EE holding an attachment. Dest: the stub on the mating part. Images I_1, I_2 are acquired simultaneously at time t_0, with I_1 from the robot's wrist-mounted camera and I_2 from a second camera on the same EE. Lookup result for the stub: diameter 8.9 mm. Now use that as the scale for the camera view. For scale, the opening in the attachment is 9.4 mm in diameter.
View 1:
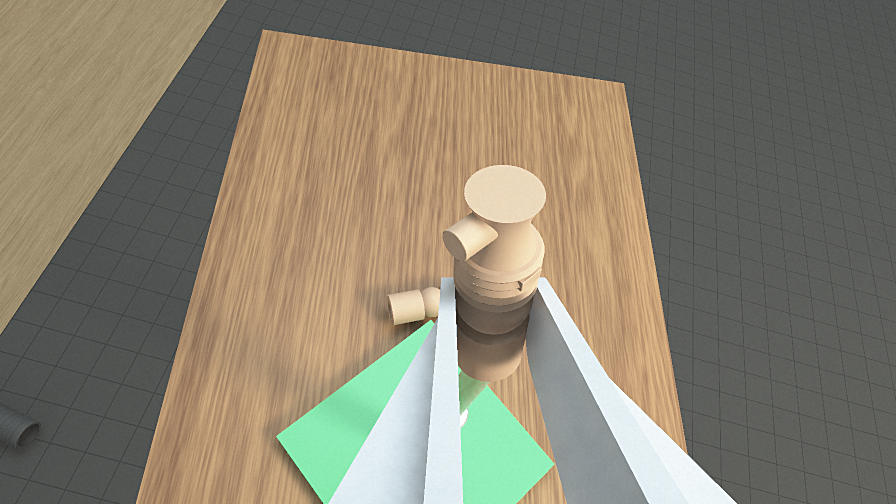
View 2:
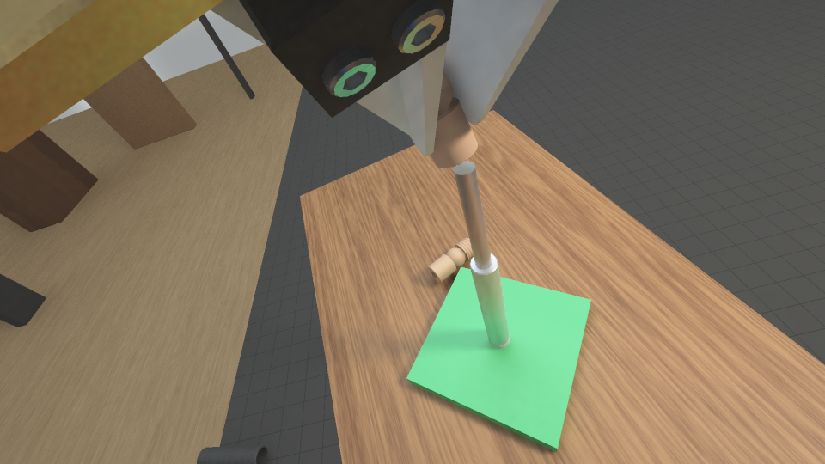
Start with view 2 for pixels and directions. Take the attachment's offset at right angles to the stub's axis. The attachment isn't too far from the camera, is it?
No, it isn't.
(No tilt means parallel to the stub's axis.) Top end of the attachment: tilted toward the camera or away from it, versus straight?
Away
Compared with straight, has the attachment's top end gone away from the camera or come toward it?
Away
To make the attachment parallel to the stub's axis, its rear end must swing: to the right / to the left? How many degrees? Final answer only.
12° right
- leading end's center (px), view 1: (487, 350)
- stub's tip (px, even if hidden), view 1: (488, 358)
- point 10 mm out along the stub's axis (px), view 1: (496, 347)
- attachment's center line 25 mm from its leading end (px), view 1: (493, 296)
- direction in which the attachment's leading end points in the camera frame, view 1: [0.00, 0.63, 0.78]
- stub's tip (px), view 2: (464, 168)
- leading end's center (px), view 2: (456, 153)
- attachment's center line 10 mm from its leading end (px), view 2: (445, 132)
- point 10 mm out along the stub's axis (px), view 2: (459, 147)
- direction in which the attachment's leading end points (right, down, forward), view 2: [0.47, 0.68, 0.56]
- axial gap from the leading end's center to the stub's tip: 9 mm
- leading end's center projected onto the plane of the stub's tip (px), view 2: (459, 171)
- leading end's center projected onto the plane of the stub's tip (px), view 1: (480, 360)
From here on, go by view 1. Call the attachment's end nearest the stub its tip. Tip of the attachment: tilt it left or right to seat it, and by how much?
Left by 9°
